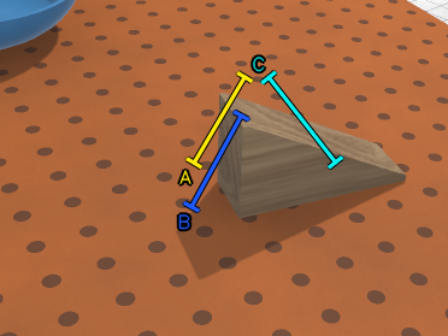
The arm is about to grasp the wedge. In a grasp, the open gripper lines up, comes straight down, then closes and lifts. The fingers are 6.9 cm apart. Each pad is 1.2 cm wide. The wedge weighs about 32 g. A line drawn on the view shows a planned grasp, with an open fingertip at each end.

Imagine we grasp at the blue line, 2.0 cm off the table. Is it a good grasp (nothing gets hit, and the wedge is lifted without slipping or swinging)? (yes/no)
no
